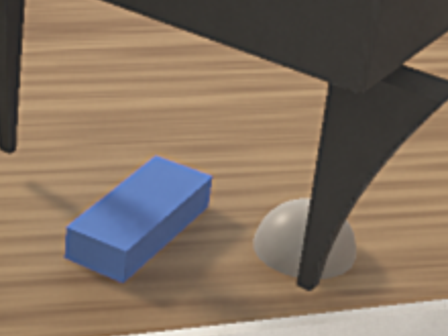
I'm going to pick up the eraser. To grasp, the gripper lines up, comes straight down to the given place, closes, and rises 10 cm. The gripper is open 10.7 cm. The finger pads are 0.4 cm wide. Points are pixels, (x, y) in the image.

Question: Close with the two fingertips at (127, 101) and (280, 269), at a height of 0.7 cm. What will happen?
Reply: A finger catches its edge, and pushes it aside.
